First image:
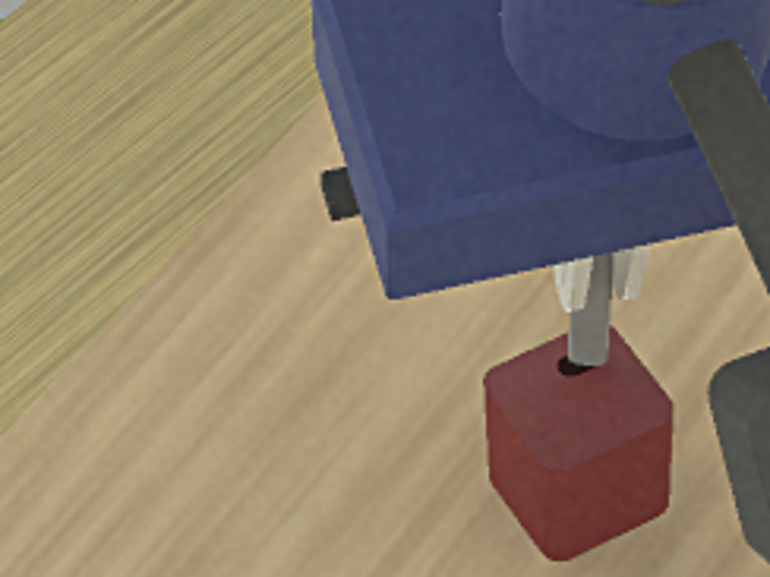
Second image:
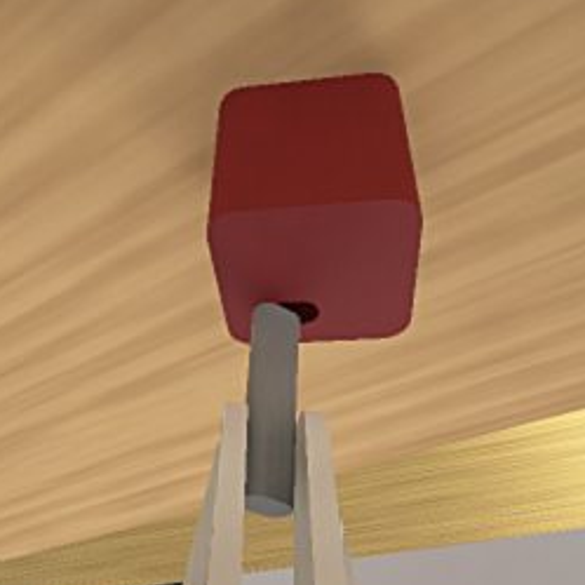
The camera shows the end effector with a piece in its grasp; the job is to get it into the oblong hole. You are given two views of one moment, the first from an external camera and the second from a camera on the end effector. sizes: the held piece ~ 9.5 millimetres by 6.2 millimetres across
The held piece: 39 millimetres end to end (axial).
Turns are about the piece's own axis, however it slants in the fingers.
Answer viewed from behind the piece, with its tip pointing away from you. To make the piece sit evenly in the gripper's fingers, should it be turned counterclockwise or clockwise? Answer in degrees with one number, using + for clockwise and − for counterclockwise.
-26
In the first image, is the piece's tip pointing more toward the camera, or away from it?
Away
